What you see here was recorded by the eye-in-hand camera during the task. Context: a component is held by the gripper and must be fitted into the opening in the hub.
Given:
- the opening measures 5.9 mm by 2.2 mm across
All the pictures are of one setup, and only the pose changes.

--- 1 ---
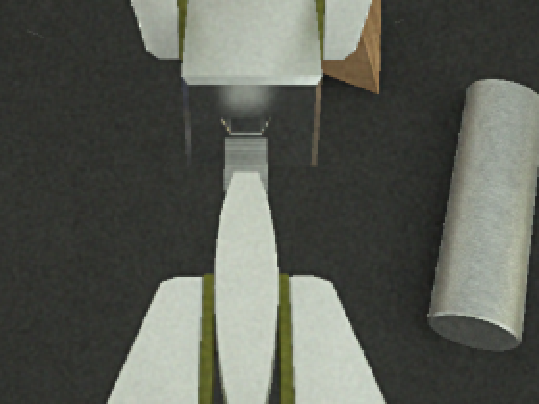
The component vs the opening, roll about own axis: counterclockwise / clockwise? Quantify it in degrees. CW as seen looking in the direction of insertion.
0.0°
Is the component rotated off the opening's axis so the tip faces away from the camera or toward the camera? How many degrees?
0.0°
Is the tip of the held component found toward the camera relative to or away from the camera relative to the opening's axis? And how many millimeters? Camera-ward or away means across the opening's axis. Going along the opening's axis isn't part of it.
0.0 mm
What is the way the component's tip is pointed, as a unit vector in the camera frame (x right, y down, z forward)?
[-0.01, -0.72, 0.69]
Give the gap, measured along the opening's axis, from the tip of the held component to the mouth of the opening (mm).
3.3 mm

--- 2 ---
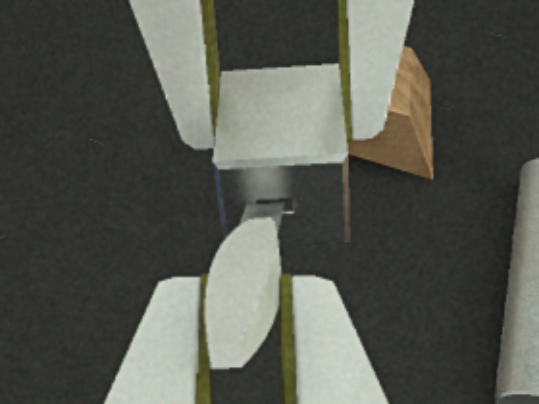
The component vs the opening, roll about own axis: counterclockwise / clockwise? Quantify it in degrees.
Counterclockwise, 3.0°
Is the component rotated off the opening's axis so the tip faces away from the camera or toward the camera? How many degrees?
Away, 18.5°
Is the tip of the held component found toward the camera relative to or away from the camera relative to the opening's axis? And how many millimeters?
Away, 0.2 mm
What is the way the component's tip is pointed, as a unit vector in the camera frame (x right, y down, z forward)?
[0.09, -0.37, 0.93]
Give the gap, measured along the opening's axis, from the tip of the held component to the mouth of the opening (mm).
0.5 mm

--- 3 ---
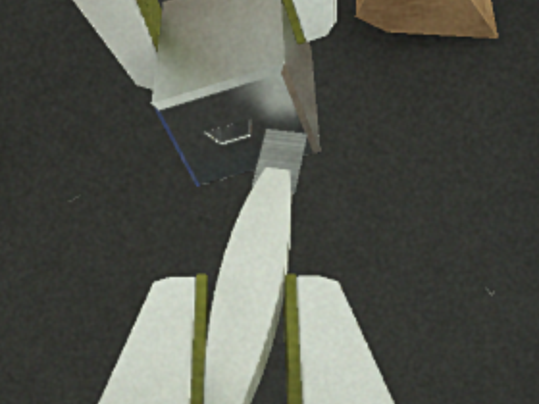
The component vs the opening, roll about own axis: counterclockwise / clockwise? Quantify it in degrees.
Clockwise, 20.3°
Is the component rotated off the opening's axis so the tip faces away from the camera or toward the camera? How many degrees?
Toward, 3.2°
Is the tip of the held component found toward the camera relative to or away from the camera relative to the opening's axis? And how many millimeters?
Toward, 0.9 mm
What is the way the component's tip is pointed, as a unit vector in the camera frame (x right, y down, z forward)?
[0.17, -0.75, 0.64]
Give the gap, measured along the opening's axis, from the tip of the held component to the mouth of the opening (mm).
2.0 mm

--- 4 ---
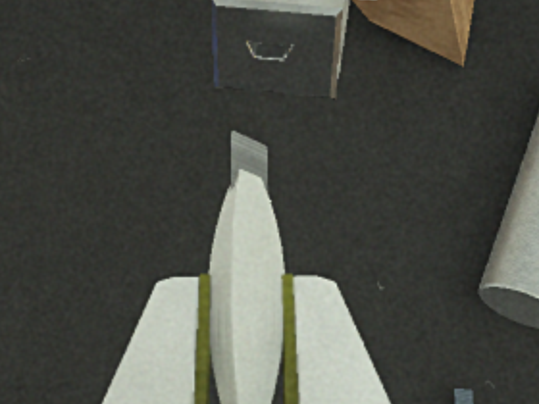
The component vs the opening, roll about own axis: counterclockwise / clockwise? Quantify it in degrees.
Clockwise, 29.9°
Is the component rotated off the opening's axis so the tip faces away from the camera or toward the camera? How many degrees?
Away, 3.1°
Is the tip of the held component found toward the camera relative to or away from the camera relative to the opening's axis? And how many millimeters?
Away, 2.2 mm
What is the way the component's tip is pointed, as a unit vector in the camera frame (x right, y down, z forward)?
[-0.01, -0.72, 0.69]
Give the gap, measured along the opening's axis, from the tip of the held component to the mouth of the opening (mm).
16.3 mm

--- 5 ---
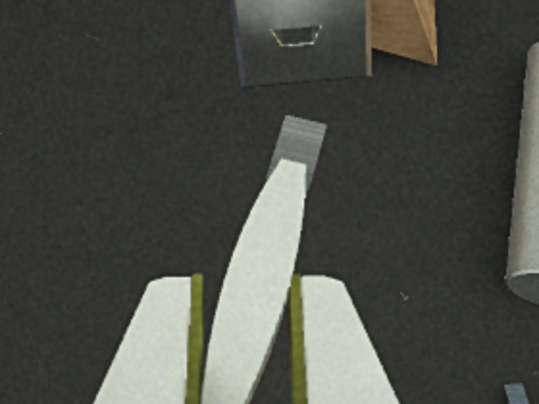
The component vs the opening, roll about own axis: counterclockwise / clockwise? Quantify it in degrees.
Clockwise, 11.7°
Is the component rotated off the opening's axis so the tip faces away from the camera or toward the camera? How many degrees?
Toward, 9.9°
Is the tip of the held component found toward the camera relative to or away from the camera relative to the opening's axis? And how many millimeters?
Away, 5.2 mm
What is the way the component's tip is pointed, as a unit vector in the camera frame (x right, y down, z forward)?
[0.24, -0.80, 0.55]
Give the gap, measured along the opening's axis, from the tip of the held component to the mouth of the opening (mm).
11.2 mm

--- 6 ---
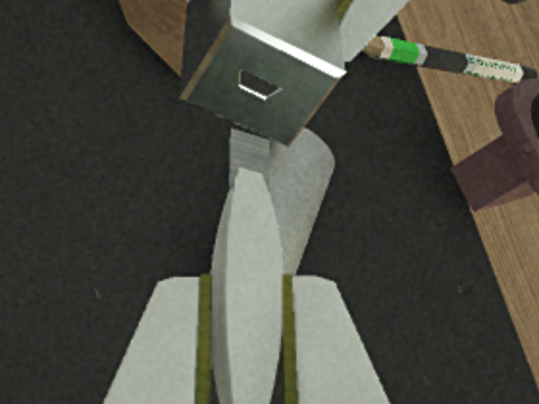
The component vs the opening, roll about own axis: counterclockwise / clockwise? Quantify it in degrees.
Counterclockwise, 7.8°
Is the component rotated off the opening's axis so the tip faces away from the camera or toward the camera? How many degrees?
Toward, 1.6°
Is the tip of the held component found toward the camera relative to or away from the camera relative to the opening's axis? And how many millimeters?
Away, 0.1 mm
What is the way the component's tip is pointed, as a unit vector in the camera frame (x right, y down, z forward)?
[-0.01, -0.74, 0.67]
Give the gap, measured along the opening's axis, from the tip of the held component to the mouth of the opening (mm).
10.9 mm

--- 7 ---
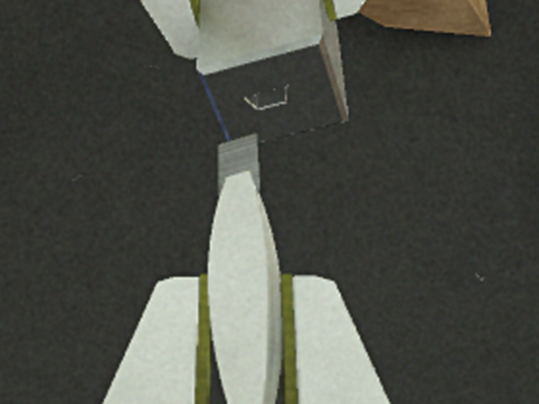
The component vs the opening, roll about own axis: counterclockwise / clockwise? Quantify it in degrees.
Counterclockwise, 1.8°
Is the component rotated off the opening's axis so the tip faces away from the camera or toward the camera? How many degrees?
Away, 0.5°
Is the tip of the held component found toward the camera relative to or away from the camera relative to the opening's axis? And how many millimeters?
Toward, 1.8 mm
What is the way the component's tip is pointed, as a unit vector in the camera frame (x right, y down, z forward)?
[-0.04, -0.71, 0.70]
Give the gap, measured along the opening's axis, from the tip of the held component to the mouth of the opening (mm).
11.6 mm

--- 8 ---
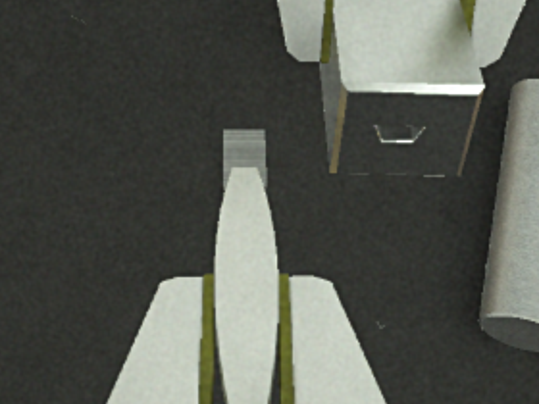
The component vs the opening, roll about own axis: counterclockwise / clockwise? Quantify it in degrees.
Counterclockwise, 1.9°
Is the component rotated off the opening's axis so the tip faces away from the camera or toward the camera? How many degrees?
Toward, 2.4°
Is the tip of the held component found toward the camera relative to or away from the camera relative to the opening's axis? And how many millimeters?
Toward, 2.8 mm
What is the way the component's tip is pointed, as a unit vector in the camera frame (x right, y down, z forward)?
[-0.02, -0.76, 0.65]
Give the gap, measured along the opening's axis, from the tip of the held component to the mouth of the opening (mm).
0.5 mm
